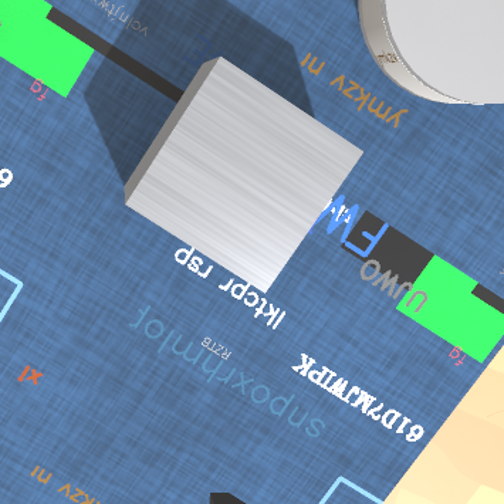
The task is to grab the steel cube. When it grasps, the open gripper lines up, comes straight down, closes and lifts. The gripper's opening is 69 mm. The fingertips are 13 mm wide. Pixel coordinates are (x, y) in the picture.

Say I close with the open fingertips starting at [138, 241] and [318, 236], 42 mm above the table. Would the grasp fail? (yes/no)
yes
